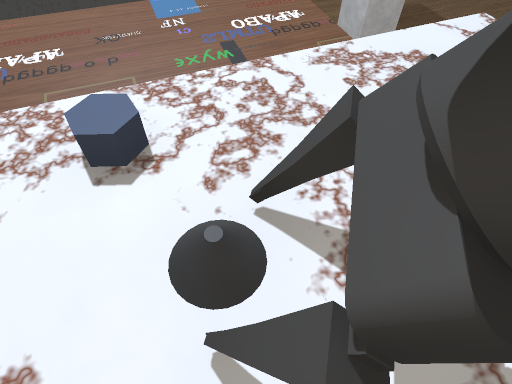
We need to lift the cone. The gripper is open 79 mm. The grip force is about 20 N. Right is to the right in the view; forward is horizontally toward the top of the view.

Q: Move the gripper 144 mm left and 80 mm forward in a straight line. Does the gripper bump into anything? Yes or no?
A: Yes
